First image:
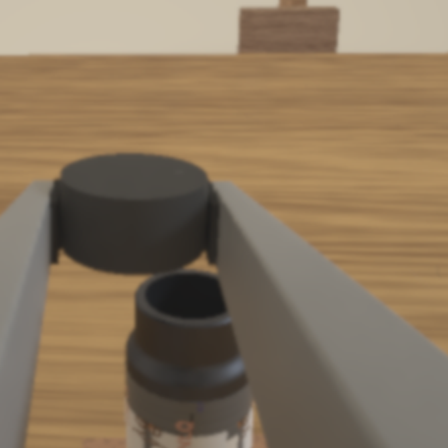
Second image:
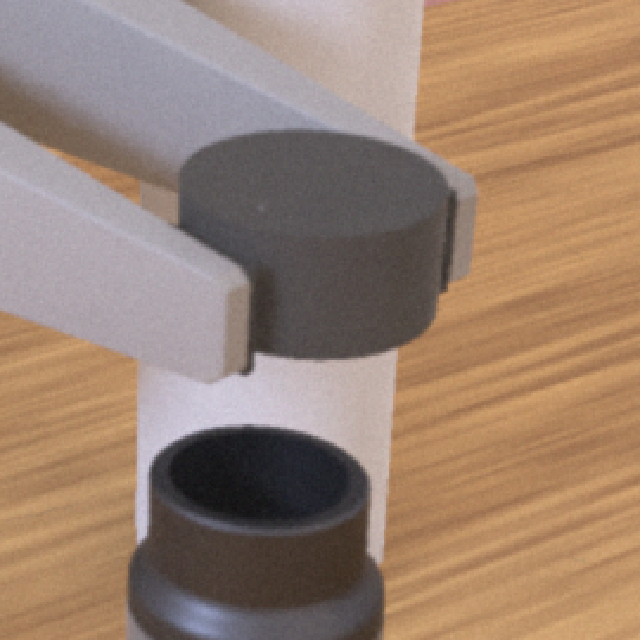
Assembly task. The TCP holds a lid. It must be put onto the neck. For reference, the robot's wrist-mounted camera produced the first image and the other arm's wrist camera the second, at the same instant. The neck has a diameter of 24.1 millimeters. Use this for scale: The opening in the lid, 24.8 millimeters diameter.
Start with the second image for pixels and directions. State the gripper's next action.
Swing the lid's top 3° away from the viewer, pivoting on its lower end. Move the lid 4 mm to the left and 13 mm toward the viewer. Then guide it straight on.
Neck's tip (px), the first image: (190, 294)
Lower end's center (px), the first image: (132, 244)
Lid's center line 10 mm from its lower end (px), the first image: (133, 197)
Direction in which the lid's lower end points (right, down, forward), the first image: [-0.01, 0.96, 0.27]
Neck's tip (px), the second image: (258, 474)
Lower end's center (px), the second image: (303, 299)
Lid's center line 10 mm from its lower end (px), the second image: (309, 219)
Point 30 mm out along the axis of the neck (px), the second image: (268, 223)
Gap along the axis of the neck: 15 mm
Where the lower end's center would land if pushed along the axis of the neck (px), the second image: (298, 420)
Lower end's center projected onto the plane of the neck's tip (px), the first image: (133, 311)

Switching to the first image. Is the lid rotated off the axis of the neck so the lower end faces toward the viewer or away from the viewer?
Toward

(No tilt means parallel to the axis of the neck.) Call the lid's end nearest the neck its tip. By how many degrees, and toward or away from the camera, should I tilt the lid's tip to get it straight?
3 degrees, away from the camera.
